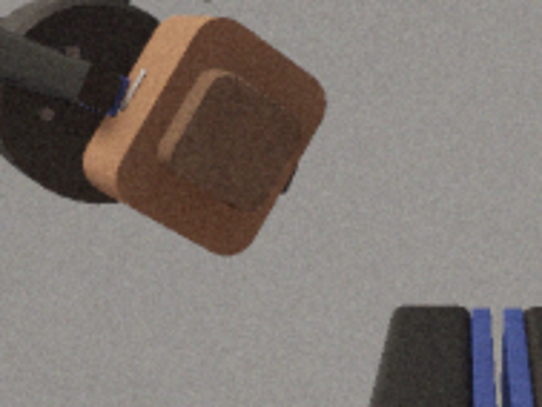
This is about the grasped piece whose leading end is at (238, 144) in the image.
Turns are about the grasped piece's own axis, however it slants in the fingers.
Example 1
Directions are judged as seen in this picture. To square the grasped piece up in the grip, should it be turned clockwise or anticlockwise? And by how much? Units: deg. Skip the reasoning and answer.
anticlockwise, 7°
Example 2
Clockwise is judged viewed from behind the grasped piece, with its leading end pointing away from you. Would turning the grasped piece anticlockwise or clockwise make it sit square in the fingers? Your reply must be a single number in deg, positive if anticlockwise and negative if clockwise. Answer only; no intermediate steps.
-7
